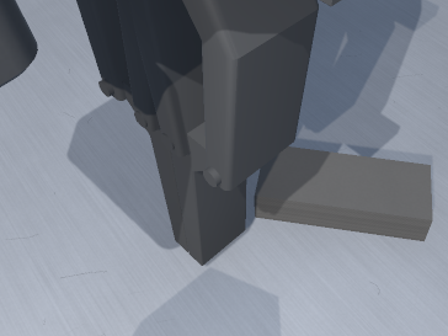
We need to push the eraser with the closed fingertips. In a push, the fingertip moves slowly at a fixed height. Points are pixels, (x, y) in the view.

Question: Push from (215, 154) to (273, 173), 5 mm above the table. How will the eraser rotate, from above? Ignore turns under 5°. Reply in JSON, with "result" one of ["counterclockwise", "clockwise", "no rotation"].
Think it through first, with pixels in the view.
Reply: In the view, it goes mostly right.
The center of mass is at (342, 191).
The push's line passes through the center of mass.
Pushing right, through the center of mass, slides it with almost no turn.
Answer: {"result": "no rotation"}
